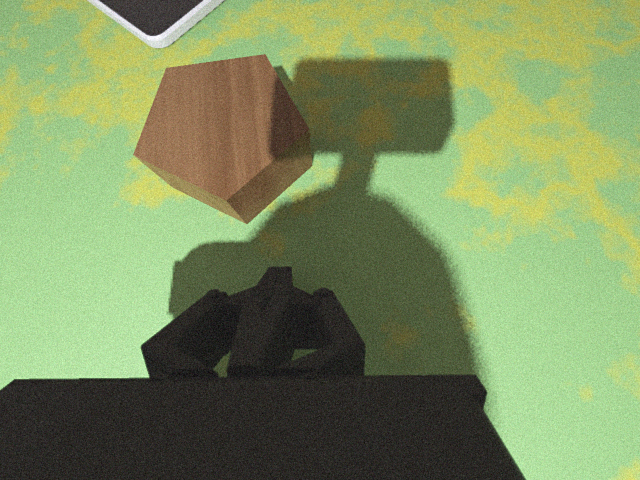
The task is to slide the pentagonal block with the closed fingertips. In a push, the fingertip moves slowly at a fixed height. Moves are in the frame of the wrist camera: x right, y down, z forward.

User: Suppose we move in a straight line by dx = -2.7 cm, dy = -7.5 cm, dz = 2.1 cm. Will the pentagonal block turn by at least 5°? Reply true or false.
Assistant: false
